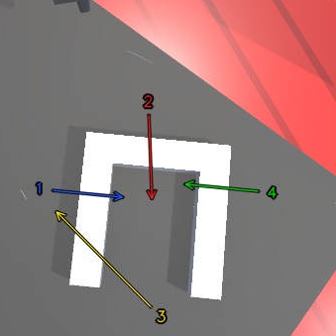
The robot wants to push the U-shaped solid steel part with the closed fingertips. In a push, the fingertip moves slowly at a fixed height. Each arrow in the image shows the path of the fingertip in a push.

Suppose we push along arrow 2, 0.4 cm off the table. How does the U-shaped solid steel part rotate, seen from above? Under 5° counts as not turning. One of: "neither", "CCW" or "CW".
neither
